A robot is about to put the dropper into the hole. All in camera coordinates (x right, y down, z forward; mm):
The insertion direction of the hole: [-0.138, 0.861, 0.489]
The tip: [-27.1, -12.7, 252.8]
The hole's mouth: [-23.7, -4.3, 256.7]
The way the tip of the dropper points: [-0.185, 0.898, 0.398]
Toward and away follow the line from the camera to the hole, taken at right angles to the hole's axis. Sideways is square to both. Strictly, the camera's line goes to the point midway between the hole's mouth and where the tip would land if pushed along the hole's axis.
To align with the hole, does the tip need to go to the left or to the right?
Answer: Right

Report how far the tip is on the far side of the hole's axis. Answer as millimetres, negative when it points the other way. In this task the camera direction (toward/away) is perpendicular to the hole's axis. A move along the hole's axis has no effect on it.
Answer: +1.0

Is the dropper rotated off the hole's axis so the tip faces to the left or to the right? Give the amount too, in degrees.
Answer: Left, 3°
